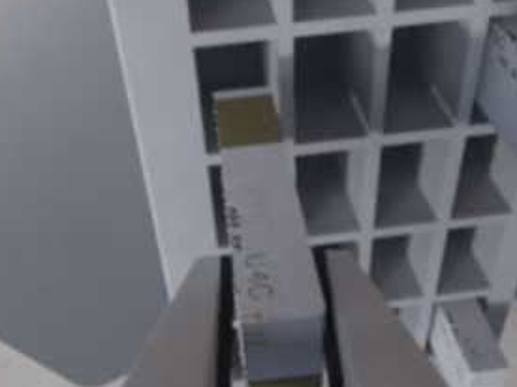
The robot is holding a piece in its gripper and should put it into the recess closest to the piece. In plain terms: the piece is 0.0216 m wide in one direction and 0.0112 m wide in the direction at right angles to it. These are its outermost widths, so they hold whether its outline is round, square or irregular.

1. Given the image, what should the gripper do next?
It's lined up and straight, so push it straight in.
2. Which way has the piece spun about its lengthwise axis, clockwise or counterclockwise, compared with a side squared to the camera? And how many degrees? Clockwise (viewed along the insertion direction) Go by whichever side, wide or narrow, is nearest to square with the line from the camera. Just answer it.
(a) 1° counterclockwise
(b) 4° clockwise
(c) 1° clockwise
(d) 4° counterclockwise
b
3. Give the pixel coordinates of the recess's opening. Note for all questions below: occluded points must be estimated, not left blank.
(239, 100)
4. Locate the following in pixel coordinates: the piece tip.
(245, 132)
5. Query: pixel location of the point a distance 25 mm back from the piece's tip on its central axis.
(259, 216)
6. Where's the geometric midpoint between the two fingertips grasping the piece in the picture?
(273, 262)
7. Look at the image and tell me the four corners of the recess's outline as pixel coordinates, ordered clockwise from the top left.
(192, 47), (278, 38), (281, 146), (205, 155)
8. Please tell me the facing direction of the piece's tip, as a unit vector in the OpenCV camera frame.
[-0.10, -0.62, 0.78]
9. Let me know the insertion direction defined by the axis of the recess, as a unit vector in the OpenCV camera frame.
[-0.11, -0.62, 0.78]
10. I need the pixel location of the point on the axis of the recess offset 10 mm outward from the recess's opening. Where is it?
(244, 126)
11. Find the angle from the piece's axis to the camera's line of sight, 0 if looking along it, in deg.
37
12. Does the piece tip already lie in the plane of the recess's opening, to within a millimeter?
no
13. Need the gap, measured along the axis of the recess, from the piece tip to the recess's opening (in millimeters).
11
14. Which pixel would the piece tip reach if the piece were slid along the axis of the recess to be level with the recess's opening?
(239, 104)
